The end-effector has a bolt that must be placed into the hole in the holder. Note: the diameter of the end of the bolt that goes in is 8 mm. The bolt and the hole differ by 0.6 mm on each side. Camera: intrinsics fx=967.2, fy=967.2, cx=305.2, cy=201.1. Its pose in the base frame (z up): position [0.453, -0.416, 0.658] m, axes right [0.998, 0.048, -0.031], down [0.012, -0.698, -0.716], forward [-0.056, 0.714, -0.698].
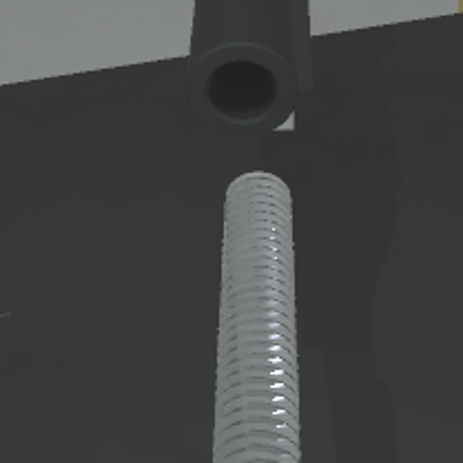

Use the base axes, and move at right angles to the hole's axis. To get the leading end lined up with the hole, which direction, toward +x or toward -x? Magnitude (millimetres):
-x, 2.0 mm
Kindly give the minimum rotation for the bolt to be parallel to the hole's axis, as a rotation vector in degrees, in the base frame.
[0, 0, 0]
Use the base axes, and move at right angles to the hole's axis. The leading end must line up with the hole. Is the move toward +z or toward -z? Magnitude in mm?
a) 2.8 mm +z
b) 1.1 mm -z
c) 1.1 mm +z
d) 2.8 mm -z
a
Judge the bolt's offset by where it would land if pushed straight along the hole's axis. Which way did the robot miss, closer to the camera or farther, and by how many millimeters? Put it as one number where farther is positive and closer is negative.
+2.6 mm
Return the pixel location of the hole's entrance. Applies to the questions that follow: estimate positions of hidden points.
(242, 93)
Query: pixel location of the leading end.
(258, 196)
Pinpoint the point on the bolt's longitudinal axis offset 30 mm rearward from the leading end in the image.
(257, 392)
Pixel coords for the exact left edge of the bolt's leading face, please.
(226, 195)
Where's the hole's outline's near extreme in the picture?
(242, 63)
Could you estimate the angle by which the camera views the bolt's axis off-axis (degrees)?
39°
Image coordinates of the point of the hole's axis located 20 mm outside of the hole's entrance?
(239, 186)
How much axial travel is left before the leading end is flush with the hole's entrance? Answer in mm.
18.5 mm
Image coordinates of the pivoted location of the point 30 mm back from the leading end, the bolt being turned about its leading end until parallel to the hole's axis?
(257, 392)
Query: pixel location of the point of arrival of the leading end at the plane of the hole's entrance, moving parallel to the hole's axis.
(258, 110)
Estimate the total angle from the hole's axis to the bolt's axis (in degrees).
0°
